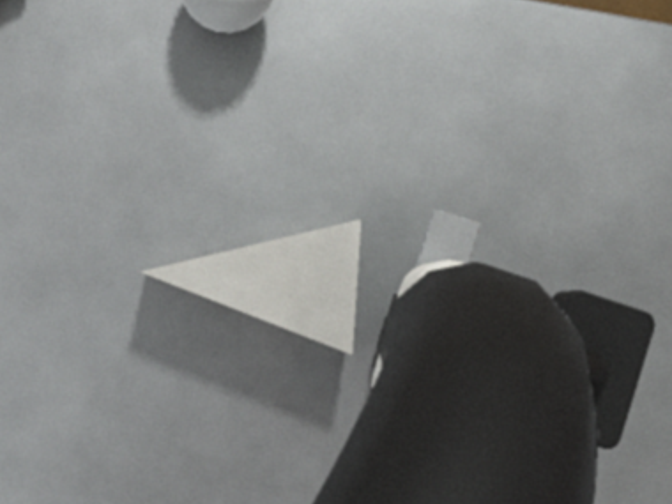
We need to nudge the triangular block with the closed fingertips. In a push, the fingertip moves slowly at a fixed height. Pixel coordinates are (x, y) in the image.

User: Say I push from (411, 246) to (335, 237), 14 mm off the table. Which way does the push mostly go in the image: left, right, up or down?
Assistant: left

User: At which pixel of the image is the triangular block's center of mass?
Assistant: (283, 282)

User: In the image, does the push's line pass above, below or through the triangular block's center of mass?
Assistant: Above it

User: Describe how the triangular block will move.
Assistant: It slides, and turns counterclockwise by about 15° (seen from above).
